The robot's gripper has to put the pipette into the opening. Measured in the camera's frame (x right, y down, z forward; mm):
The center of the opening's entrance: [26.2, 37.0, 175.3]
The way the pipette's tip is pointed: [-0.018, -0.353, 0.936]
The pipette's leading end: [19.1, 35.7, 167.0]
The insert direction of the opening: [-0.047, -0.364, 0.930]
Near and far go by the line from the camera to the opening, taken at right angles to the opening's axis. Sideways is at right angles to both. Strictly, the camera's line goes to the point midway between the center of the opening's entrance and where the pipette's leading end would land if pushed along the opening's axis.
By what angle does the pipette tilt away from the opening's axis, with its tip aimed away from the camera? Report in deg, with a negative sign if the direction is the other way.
1
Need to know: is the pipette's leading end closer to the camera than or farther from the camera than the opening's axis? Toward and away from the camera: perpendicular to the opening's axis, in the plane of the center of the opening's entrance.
closer
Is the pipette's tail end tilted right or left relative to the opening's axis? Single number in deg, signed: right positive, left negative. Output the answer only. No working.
-1
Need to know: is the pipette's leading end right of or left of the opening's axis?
left
